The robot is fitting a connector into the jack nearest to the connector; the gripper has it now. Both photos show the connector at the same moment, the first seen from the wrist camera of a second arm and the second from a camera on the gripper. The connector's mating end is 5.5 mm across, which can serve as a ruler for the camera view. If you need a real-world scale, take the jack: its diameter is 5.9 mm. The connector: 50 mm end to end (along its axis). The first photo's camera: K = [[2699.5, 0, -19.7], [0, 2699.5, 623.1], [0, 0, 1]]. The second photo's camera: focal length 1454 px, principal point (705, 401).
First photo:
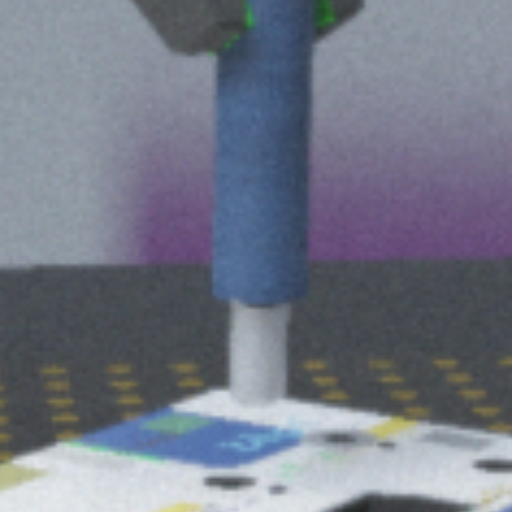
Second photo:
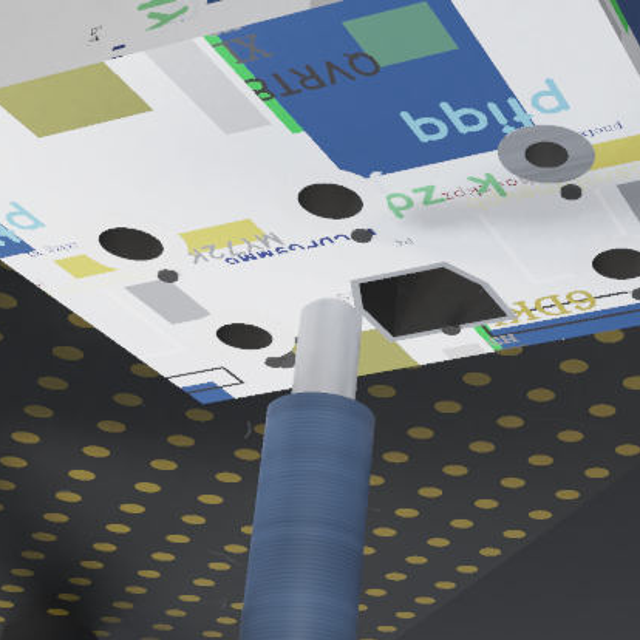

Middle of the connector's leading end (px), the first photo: (257, 403)
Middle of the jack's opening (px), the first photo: (229, 482)
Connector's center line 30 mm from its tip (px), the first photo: (263, 97)
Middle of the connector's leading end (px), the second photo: (332, 308)
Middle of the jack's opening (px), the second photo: (330, 201)
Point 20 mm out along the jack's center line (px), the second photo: (309, 394)
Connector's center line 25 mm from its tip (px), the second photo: (305, 565)
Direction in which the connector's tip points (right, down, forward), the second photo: [-0.03, -0.89, 0.45]
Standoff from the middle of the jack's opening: 0.90 cm
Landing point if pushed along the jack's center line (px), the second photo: (341, 225)
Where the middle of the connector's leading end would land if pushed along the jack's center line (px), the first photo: (255, 490)
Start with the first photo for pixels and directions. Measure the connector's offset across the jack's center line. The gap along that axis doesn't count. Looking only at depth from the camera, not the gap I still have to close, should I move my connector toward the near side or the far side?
Toward the far side.
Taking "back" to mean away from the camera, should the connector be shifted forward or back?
back
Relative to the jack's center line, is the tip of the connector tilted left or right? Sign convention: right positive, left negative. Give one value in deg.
0
